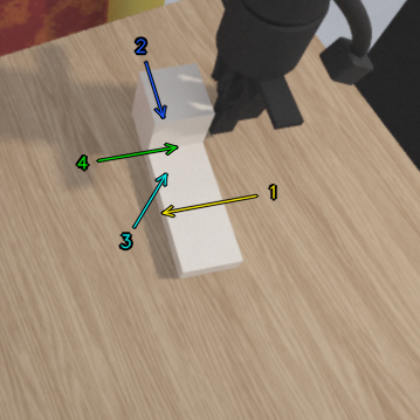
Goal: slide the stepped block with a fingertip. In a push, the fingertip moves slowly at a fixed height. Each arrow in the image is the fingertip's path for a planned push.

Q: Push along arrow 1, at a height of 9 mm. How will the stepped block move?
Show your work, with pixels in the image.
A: The push goes from (256, 195) to (163, 213).
In the image, it goes mostly left.
The center of mass is at (177, 147). Projected to the push's height, it's at (175, 155).
The push's line passes below the center of mass.
Pushing left, below the center of mass, turns it clockwise.
Answer: It slides, and turns clockwise by about 40° (seen from above).
